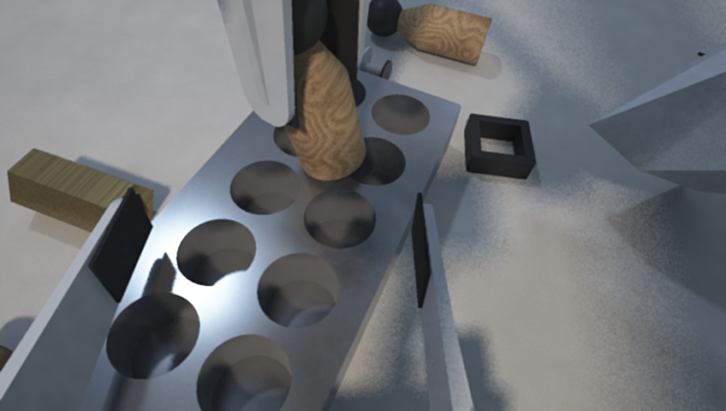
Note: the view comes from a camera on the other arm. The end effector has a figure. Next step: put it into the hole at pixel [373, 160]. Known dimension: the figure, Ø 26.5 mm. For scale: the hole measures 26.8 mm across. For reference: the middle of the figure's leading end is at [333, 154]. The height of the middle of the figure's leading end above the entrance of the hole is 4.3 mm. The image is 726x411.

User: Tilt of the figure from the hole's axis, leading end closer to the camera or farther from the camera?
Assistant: farther

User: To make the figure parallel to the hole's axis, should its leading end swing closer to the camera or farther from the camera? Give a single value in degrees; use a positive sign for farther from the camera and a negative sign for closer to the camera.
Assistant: -3

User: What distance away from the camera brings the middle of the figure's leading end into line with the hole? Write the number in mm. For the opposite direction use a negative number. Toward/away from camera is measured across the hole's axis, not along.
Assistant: 2.7

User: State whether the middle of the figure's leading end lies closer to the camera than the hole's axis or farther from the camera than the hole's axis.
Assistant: closer

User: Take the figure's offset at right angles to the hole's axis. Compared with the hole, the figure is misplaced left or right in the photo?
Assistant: Left

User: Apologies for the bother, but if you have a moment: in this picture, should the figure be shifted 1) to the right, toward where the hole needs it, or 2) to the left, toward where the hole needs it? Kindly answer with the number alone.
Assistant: 1
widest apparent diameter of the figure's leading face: 64 px
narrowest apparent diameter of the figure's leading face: 48 px
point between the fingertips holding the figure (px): [307, 93]
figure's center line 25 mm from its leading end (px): [317, 109]
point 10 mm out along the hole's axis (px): [375, 143]
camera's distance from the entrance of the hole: 17.9 cm
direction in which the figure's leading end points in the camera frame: [0.17, 0.54, 0.82]
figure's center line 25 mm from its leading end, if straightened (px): [334, 106]
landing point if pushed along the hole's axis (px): [333, 161]
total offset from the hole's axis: 16.7 mm
